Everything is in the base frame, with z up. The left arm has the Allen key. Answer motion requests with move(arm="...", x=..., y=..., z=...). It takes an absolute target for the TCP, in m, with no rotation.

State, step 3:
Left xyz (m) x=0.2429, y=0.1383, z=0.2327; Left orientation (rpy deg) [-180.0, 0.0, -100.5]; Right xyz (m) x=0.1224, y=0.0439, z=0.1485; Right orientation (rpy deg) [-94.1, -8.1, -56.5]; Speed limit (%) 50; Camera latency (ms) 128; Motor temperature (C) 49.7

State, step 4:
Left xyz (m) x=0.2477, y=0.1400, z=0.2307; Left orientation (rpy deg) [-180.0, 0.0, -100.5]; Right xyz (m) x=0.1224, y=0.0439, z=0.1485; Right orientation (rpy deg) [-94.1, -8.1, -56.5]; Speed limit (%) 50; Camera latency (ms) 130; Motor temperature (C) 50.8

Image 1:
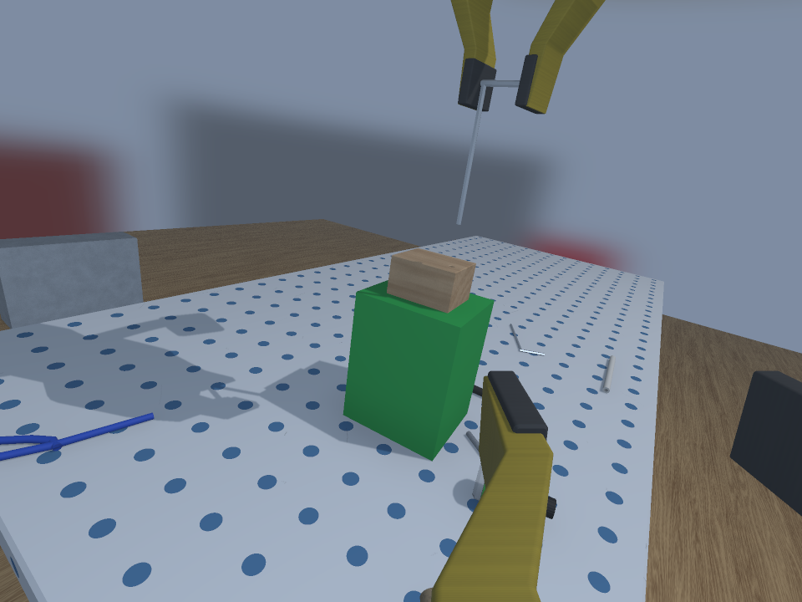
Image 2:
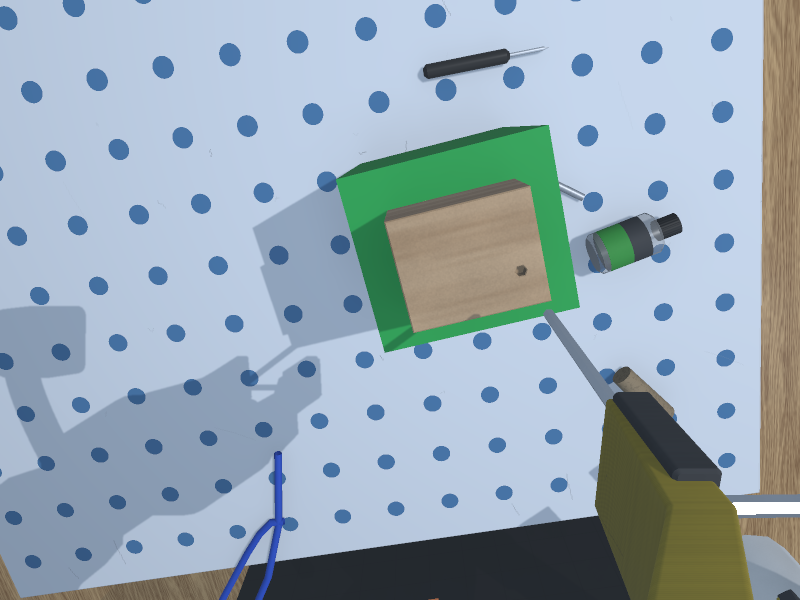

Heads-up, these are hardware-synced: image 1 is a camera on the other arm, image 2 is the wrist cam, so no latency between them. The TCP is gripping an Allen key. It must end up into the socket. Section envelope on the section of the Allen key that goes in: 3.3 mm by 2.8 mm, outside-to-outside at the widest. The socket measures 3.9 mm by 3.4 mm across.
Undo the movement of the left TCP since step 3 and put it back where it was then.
move(arm="left", x=0.2429, y=0.1383, z=0.2327)

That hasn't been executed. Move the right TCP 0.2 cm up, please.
move(arm="right", x=0.1224, y=0.0439, z=0.1505)
